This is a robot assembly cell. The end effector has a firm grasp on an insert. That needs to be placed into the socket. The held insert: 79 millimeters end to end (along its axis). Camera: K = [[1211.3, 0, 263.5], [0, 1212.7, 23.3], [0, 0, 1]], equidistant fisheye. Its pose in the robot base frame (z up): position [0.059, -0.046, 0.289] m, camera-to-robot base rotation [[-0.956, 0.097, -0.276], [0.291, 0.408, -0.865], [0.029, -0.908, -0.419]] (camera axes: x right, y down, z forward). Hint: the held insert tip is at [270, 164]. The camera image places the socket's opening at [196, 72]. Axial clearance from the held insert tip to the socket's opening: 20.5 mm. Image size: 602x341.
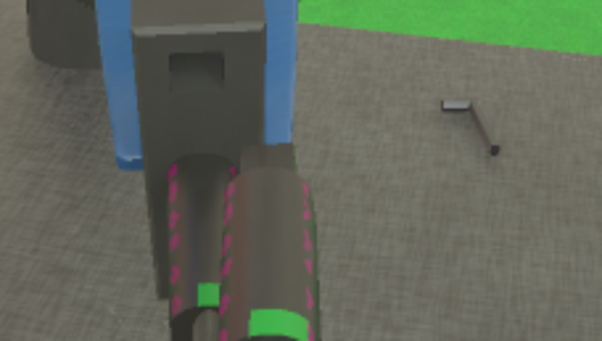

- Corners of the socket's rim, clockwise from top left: [168, 53], [223, 51], [224, 90], [171, 93]
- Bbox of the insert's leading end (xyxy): [241, 140, 298, 186]
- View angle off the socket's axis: 43°
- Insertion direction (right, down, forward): [-0.07, -0.65, 0.75]
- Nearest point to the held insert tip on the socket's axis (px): [201, 170]
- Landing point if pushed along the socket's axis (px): [260, 66]
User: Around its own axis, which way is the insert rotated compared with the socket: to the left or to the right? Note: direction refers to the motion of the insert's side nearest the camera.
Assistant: Left
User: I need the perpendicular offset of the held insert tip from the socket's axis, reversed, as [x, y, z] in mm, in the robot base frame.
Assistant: [9.5, -2.4, -1.1]
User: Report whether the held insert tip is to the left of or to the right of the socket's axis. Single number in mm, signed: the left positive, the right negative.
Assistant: -9.9
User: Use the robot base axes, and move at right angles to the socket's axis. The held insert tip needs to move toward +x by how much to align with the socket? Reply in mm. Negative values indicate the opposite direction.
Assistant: +9.5
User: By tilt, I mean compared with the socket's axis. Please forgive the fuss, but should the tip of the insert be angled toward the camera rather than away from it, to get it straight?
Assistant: Yes
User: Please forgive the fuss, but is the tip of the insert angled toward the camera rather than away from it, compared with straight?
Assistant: No
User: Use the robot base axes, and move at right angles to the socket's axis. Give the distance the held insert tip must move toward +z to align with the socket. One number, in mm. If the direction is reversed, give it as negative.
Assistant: -1.1
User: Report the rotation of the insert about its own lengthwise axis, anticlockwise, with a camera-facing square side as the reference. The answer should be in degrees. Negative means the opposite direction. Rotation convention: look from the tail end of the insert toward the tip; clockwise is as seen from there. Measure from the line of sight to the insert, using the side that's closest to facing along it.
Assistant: +7
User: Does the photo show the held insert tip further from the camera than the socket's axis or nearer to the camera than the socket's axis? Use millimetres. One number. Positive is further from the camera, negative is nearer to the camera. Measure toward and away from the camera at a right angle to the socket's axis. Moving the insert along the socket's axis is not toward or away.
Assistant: -0.4
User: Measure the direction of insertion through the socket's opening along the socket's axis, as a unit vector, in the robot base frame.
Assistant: [-0.20, -0.94, 0.28]
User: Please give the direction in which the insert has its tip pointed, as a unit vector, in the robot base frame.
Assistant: [-0.29, -0.95, 0.10]
